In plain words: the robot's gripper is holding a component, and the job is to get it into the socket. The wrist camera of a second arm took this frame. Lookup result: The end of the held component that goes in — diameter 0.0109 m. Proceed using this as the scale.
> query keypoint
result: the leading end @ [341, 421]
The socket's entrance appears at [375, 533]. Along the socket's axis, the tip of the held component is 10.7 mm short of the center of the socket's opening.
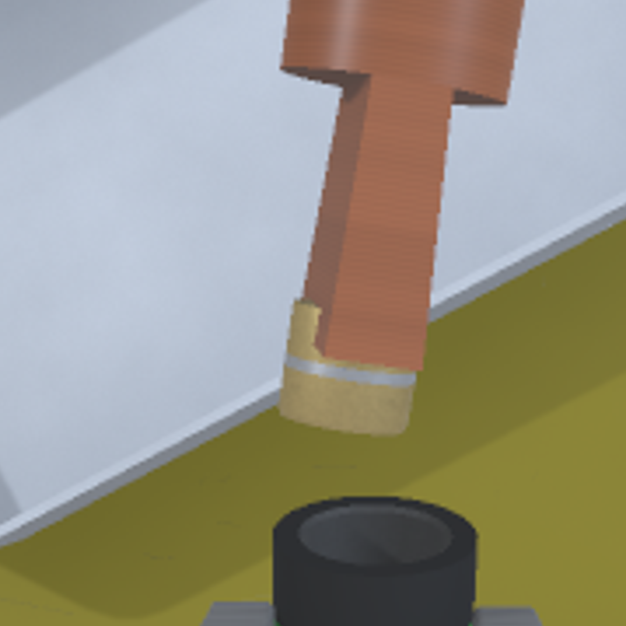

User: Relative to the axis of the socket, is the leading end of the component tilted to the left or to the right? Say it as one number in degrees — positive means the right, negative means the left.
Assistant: -8
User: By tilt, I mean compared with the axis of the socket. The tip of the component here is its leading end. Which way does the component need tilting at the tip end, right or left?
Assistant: Right
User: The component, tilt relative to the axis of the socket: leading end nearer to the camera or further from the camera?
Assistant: nearer
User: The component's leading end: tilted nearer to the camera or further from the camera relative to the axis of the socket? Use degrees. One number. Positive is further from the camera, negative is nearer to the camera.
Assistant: -10
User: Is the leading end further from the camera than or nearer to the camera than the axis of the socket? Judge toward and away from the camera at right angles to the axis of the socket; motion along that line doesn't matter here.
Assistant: nearer
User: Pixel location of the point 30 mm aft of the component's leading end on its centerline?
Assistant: [399, 47]
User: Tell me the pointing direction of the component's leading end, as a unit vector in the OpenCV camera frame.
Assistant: [-0.15, 0.96, 0.23]
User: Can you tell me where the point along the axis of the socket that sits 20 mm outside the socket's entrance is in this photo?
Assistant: [380, 308]
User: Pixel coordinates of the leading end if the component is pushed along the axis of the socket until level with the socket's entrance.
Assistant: [340, 539]
